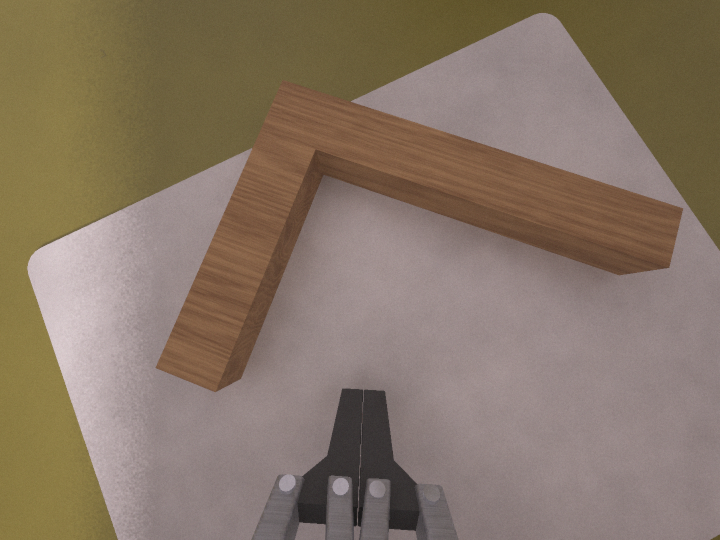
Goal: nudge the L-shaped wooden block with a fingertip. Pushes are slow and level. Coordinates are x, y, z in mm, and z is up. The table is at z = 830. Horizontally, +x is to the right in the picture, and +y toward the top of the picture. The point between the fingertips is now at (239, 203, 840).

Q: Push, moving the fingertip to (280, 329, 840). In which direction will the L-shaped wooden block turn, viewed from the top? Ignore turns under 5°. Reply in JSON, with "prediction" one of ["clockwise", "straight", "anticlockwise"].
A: {"prediction": "anticlockwise"}

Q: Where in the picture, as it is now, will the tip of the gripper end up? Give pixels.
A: (451, 110)

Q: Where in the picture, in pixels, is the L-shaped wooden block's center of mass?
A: (379, 209)

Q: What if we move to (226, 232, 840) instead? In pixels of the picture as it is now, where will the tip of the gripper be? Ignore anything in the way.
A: (330, 324)
